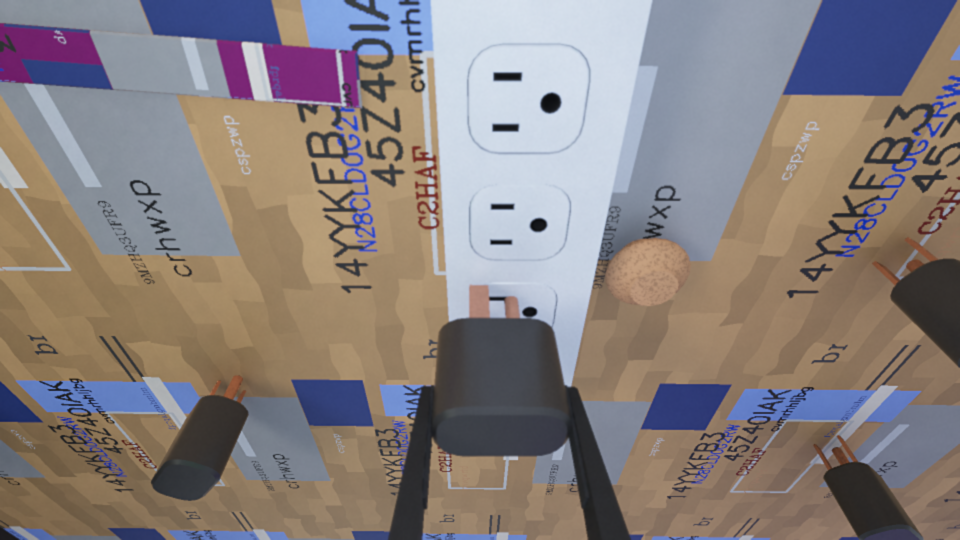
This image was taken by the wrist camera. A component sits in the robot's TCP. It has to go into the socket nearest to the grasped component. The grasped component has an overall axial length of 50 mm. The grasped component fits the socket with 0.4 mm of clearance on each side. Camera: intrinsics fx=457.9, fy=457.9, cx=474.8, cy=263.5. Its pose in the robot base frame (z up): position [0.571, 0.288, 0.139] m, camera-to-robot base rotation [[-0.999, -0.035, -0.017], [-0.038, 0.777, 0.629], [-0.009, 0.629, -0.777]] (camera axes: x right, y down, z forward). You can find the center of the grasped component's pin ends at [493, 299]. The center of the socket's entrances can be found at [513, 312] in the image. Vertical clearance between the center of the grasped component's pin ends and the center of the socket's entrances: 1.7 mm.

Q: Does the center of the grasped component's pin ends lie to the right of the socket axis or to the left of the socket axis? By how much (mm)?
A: 6 mm left

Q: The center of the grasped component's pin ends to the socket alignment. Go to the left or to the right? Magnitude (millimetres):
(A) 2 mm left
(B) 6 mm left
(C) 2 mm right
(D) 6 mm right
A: D

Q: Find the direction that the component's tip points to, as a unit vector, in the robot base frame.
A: [0.02, 0.00, -1.00]

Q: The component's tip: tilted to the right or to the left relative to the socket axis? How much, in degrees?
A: 1° left

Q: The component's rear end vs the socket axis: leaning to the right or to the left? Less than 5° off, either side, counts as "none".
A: none

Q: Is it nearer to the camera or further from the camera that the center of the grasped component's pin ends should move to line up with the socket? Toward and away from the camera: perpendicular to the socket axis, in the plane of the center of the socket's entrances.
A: further

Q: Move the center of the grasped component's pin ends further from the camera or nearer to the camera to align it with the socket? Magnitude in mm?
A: 8 mm further

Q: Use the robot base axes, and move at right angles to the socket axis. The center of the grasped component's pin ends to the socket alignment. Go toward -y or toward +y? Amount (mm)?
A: 7 mm +y

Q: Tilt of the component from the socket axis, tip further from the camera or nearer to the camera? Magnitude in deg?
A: 0°

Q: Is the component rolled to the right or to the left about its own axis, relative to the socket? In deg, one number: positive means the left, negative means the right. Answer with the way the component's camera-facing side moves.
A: -1

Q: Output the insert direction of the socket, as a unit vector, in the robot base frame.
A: [0.00, 0.00, -1.00]

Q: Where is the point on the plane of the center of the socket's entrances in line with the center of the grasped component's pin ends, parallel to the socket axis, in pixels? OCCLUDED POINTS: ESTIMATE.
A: [493, 296]
